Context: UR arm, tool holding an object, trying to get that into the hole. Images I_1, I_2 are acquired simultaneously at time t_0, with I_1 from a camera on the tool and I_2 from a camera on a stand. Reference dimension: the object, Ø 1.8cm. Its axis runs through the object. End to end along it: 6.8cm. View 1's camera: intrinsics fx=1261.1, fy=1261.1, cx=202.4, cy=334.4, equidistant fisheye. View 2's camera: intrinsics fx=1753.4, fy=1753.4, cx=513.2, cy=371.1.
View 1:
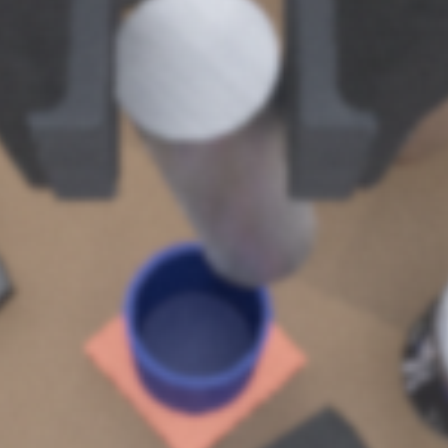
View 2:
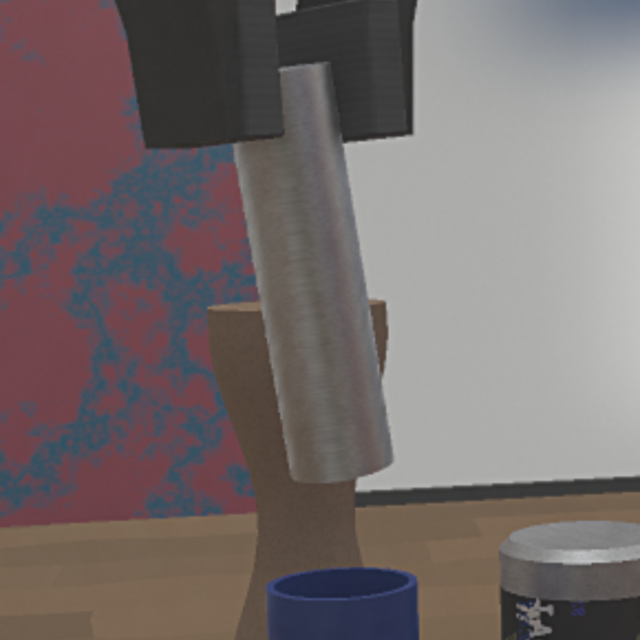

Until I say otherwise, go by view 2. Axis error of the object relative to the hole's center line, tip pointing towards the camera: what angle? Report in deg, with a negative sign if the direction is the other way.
-6
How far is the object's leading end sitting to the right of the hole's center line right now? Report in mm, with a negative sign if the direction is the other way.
0.9
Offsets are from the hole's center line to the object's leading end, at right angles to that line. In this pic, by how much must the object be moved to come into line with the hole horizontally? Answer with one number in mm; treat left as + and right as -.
+0.9 mm
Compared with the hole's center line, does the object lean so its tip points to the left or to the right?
Right
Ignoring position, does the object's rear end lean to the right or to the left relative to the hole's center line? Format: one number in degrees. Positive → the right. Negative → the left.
-7
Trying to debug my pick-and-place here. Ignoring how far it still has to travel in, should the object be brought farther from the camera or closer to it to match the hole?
Closer
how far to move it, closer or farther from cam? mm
closer, 13.3 mm
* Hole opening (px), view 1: [198, 313]
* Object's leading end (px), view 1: [259, 230]
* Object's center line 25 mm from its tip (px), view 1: [240, 182]
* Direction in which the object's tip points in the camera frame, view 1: [0.14, 0.19, 0.97]
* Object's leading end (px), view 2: [342, 467]
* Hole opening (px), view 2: [341, 583]
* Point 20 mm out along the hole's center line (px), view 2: [337, 463]
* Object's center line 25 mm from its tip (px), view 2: [318, 326]
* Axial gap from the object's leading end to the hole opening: 17.3 mm
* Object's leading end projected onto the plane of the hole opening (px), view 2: [346, 566]
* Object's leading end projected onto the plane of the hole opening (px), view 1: [252, 258]
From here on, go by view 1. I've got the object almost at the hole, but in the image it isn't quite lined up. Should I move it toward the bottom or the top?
bottom
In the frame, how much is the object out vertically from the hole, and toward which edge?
9.6 mm, toward the top edge
